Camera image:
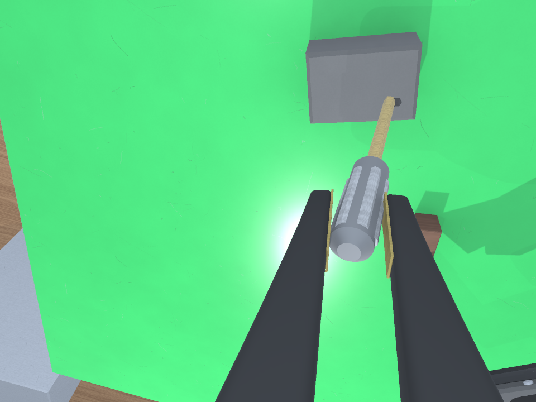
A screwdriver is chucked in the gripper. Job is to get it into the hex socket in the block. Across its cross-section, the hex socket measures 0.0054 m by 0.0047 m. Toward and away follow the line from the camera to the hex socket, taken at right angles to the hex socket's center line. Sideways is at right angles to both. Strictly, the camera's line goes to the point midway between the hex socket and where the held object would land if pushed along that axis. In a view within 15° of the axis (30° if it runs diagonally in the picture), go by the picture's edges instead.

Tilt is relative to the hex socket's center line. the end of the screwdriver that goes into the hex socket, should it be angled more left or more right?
left
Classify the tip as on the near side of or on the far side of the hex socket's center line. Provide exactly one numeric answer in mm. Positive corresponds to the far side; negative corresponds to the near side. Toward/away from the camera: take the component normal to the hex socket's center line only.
-15.4
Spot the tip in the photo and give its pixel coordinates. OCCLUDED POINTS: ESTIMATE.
(389, 100)
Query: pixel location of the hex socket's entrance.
(396, 102)
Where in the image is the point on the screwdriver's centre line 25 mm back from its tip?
(383, 123)
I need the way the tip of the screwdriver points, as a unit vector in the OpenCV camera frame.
[0.33, -0.57, 0.75]
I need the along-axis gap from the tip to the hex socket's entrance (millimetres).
32.6 mm
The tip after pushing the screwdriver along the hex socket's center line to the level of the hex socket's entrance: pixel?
(384, 77)
